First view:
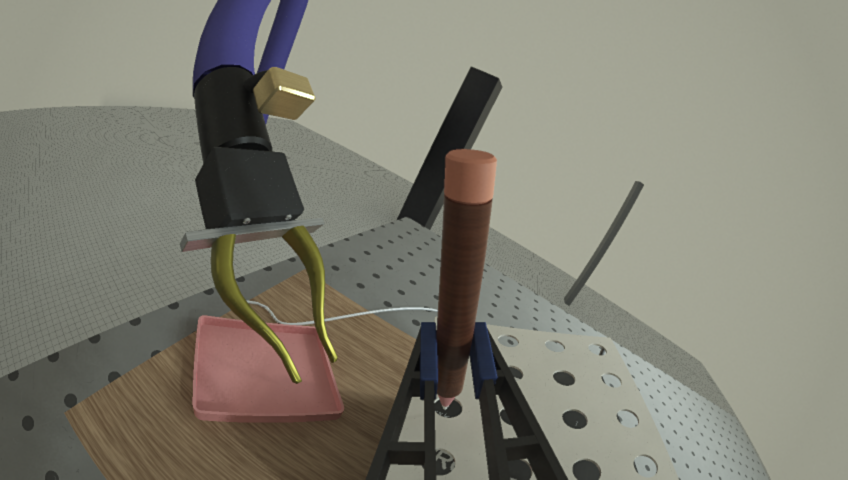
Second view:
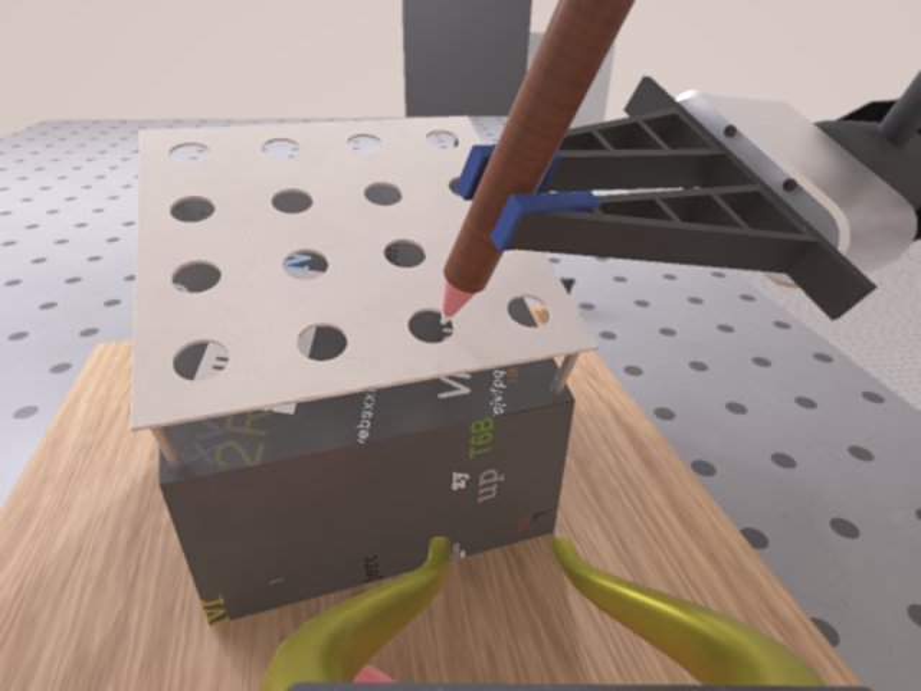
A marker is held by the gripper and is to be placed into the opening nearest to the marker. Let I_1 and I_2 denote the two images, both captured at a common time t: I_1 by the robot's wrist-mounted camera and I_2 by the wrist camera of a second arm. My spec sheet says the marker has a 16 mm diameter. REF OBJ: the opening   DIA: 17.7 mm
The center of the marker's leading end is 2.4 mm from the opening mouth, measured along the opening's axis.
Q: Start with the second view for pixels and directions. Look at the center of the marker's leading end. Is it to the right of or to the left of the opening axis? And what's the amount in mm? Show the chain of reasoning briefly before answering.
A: Leading end at (443, 322), opening at (431, 325)
Gap along the axis ≈ 2.4 mm
Pushed straight in, it lands at (442, 327)
Its miss has a component of 11.5 px to the right
Scale that way ≈ 2.67 px/mm
Offset = 11.5 / 2.67 = 4.3 mm
Answer: 4.3 mm right
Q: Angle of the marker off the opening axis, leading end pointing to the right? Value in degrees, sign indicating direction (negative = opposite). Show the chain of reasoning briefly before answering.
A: Leading end at (443, 322)
50 mm back along its center line: (492, 218)
If it were straight, that would be at (461, 214)
The difference has a component of 32.2 px to the right
At about 3.26 px/mm, that's 32.2 / 3.26 = 9.9 mm
Its back end leans asin(9.9 / 50) = 11° that way, so its leading end points to the left
Answer: -11
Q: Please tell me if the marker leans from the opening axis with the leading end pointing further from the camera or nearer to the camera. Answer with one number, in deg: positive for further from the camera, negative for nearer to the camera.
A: -2
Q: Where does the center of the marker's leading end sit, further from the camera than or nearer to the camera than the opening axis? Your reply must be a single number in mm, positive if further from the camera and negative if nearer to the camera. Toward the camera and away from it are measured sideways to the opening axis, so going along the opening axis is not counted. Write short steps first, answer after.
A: The second view: leading end at (443, 322), opening at (431, 325)
The first view: leading end at (444, 408), opening at (448, 406)
Let g be the gap along the axis, d the offset away from the second view's camera, and s the offset to the right in the second view
s ≈ 4.3 mm
In the second view it looks 1.5 mm out along the axis: 0.66 g + 0.75 d - 0.01 s = 1.5
In the first view it looks -1.4 mm out along the axis: 0.67 g - 0.26 d - 0.69 s = -1.4
Solving: g = 2.3 mm, d = 0.0 mm
Answer: 0.0
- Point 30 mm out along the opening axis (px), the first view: (455, 370)
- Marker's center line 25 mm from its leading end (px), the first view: (448, 385)
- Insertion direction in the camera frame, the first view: [-0.09, 0.95, 0.31]
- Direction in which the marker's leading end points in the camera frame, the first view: [-0.02, 0.87, 0.48]
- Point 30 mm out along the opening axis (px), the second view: (439, 266)
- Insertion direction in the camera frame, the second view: [-0.13, 0.62, 0.77]
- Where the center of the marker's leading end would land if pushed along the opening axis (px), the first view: (444, 411)
